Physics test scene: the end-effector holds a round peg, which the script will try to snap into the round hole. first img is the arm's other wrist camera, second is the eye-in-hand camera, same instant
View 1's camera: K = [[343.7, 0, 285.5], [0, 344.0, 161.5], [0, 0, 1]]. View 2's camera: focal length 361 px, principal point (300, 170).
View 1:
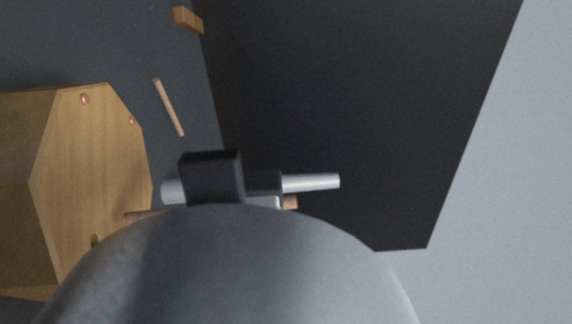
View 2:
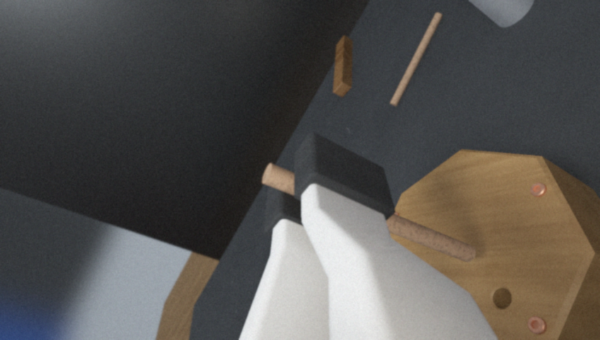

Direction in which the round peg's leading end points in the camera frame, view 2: [0.88, 0.36, 0.31]
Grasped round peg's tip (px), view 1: (126, 218)
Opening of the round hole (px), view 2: (500, 297)
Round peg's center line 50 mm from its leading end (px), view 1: (247, 206)
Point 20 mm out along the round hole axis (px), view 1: (148, 237)
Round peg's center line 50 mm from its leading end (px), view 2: (334, 200)
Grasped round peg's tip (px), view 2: (468, 253)
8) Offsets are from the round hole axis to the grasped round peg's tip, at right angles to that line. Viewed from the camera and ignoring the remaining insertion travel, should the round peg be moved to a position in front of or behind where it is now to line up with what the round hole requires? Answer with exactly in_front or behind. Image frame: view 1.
in_front
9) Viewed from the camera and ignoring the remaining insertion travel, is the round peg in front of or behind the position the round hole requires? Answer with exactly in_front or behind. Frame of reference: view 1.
behind
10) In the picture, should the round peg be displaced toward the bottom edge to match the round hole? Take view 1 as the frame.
Yes
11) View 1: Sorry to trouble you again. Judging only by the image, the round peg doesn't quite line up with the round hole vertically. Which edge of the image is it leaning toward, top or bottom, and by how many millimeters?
Top, 8 mm
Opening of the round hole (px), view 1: (95, 241)
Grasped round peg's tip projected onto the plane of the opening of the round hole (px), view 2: (482, 259)
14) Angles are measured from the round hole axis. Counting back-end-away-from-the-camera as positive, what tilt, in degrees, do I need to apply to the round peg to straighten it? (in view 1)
2 degrees
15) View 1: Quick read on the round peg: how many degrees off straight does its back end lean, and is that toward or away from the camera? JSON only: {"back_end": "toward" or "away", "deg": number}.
{"back_end": "toward", "deg": 2}
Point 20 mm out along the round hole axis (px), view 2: (451, 277)
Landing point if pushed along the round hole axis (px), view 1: (110, 219)
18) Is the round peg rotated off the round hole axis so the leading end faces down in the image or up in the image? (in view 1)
Down
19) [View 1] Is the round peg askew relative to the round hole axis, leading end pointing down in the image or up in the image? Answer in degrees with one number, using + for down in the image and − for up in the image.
2
